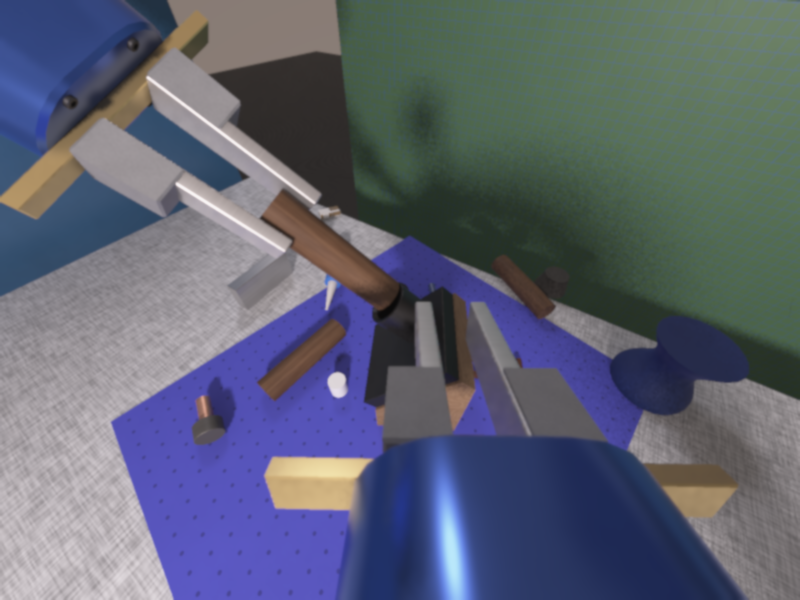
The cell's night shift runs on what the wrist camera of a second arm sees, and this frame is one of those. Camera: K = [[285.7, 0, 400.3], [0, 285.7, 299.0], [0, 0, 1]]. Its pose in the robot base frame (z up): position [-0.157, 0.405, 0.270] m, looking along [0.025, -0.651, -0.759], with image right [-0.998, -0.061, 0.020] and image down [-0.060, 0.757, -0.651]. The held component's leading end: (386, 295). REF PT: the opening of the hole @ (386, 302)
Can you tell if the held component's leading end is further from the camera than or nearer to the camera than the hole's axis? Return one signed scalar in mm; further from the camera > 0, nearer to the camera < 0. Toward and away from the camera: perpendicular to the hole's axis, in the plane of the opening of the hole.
+1

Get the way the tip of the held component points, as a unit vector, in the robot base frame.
[-0.71, 0.04, -0.71]

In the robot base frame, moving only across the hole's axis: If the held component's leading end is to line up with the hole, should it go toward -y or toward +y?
+y

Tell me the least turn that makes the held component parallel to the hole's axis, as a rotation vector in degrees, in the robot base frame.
[-2, 1, 2]
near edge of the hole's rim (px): (393, 307)
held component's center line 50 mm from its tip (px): (329, 252)
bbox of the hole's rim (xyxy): [374, 287, 398, 317]
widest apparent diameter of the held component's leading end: 35 px
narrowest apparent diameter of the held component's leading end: 16 px
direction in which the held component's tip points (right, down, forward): [0.69, 0.53, 0.49]
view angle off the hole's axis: 61.7 deg
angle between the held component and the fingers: 3.0 deg
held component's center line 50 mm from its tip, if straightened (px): (328, 255)
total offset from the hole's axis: 5 mm
